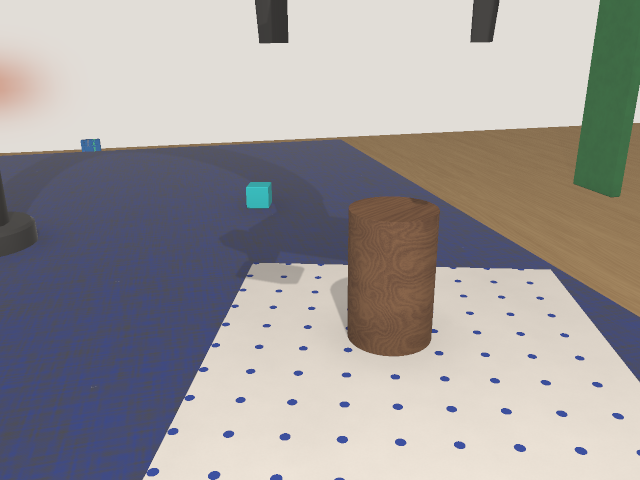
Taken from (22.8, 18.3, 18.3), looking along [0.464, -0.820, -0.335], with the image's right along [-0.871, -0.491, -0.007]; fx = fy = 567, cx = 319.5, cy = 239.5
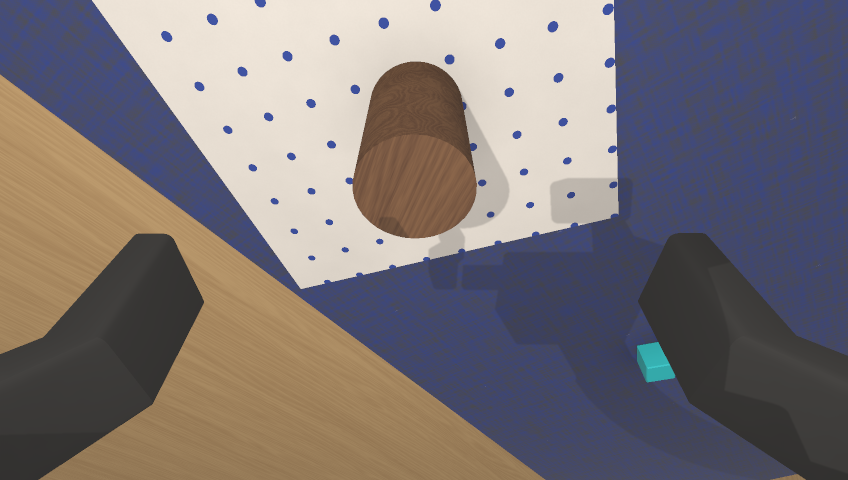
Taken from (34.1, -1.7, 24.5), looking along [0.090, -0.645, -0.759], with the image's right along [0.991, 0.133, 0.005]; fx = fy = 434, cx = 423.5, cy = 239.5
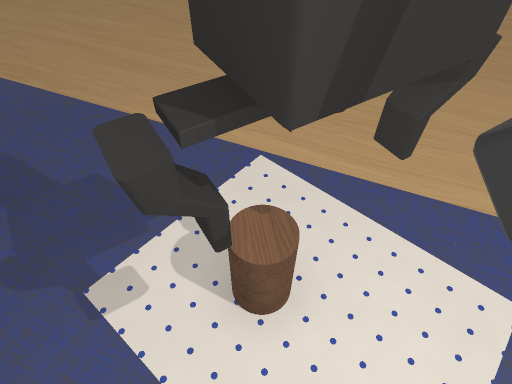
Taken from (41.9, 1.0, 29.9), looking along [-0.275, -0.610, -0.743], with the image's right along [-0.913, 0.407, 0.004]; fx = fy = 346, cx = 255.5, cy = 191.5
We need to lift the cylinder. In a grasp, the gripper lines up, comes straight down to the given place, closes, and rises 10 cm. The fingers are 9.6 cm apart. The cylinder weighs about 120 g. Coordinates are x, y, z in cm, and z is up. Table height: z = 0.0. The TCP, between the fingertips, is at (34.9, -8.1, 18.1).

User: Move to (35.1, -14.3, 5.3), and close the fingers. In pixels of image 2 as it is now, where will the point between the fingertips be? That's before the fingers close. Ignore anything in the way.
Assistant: (411, 183)

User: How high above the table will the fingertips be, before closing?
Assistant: 5.3 cm

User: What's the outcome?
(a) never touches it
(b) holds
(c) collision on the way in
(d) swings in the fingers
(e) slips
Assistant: b
